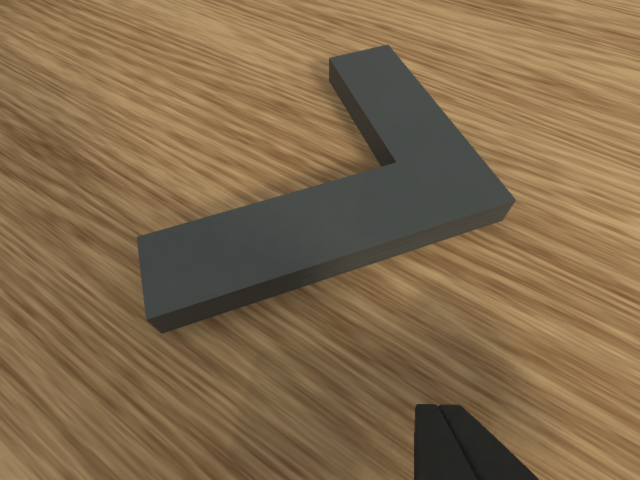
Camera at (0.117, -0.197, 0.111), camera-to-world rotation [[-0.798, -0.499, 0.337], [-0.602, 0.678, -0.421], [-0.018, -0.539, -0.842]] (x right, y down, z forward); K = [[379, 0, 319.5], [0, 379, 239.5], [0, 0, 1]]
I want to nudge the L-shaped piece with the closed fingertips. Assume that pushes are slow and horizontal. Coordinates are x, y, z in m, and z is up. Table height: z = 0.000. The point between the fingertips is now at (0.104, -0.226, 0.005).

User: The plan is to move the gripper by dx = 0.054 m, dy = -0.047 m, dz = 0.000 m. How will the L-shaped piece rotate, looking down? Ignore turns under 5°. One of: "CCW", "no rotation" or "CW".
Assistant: no rotation
